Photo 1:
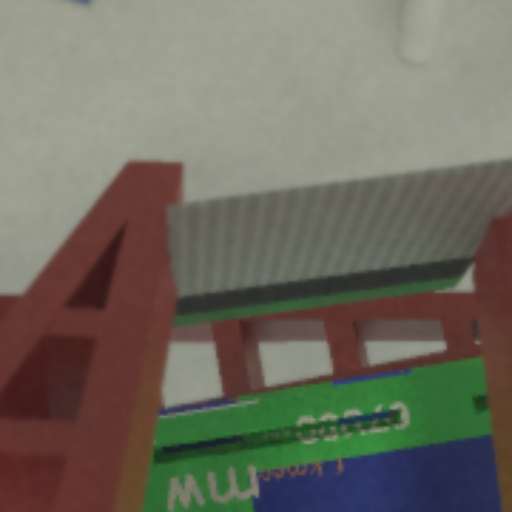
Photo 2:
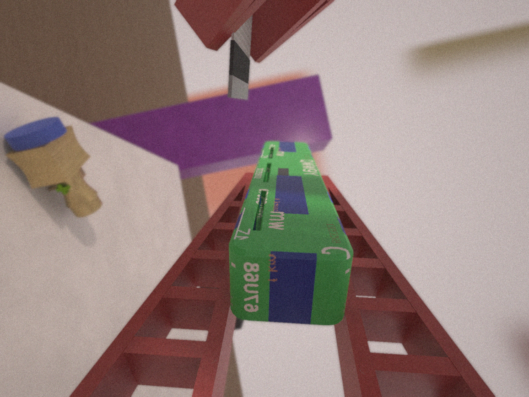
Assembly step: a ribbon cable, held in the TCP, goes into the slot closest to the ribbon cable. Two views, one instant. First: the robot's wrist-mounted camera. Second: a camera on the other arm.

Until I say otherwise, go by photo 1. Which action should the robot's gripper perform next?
Tilt the ribbon cable's rear end 3.4° left and 3.5° up in the image, pivoting on its leading end. Move the ribbon cable 3.1 mm left and 6.3 mm down in the image. Then push it straight in.
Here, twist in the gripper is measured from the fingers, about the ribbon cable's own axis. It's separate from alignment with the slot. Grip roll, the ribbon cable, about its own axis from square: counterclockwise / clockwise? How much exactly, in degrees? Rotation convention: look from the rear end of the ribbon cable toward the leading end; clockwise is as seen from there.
Counterclockwise, 11.9°
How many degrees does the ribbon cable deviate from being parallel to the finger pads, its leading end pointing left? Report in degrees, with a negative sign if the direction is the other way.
3.7
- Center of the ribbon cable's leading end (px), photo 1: (313, 303)
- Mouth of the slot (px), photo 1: (277, 435)
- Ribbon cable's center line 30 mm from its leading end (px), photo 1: (352, 198)
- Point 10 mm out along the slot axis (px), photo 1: (277, 414)
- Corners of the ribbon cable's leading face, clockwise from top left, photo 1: (173, 318), (449, 280), (451, 288), (175, 327)
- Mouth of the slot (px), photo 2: (260, 206)
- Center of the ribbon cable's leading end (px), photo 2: (239, 98)
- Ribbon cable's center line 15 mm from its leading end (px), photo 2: (243, 26)
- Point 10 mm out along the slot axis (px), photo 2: (261, 168)
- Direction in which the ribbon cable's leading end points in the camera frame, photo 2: [-0.09, 0.94, 0.31]
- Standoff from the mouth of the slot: 25.7 mm
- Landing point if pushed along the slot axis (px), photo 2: (240, 199)
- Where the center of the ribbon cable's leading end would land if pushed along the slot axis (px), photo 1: (306, 375)
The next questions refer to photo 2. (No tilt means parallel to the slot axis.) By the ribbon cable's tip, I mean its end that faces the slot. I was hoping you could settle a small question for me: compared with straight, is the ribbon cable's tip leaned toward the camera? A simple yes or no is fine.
Yes
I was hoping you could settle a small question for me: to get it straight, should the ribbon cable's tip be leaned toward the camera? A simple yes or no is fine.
No
